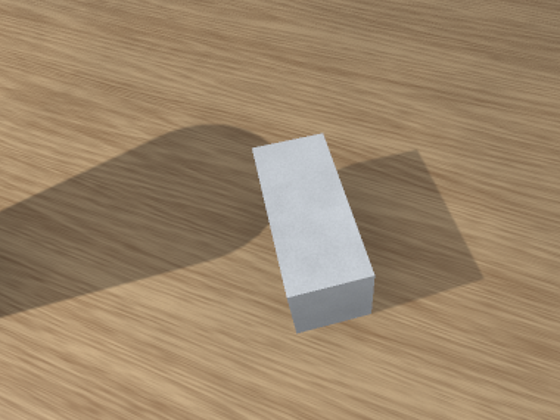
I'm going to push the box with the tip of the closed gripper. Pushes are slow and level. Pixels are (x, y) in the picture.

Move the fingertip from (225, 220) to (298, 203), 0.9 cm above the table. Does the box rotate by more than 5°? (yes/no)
yes
